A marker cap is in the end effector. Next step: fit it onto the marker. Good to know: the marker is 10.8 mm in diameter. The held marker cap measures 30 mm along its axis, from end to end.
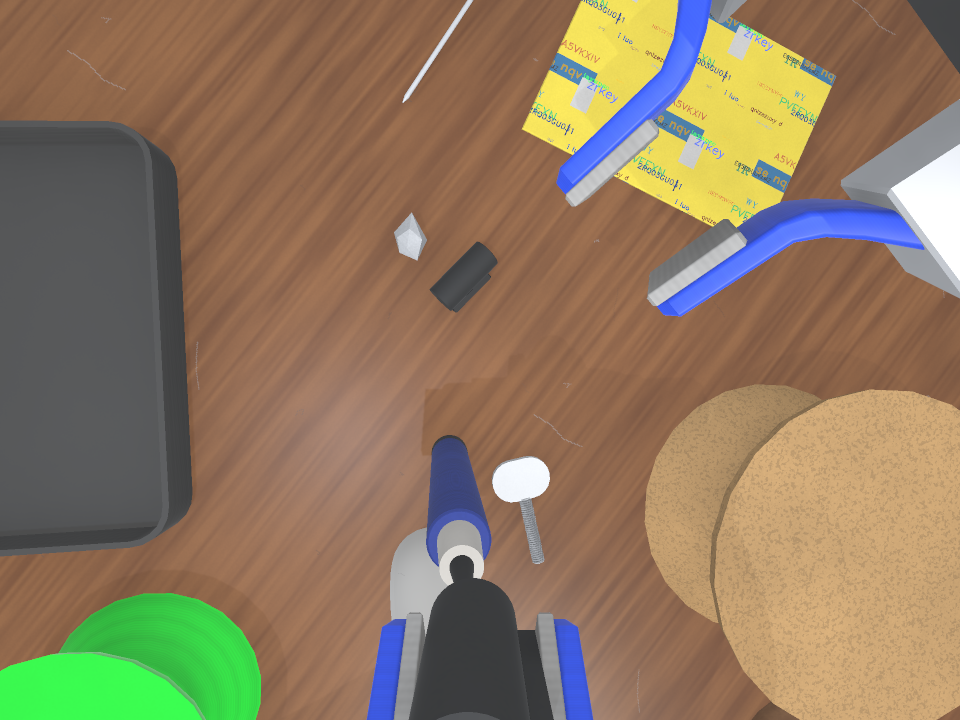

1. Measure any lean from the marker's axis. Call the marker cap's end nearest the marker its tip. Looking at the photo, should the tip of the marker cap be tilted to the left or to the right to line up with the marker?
To the left.
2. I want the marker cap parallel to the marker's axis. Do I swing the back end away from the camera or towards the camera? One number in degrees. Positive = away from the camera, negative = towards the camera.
3
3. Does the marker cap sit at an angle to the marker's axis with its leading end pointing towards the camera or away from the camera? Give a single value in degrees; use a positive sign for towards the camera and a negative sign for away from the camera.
-3
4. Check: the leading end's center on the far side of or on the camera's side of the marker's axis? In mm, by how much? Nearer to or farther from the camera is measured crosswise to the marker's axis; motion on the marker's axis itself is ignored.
Camera's side, 4 mm
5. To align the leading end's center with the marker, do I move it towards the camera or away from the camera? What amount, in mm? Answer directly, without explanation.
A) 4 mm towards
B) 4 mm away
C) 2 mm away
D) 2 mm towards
B
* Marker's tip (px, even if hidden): (464, 588)
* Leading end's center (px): (472, 620)
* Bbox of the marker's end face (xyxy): [455, 580, 472, 596]
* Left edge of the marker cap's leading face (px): (430, 625)
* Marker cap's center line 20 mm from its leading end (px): (470, 709)
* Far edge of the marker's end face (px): (465, 596)
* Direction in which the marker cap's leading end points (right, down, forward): [0.00, 0.03, 1.00]
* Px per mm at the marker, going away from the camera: 5.0
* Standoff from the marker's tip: 19 mm
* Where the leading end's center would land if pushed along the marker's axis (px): (466, 567)
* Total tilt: 6°
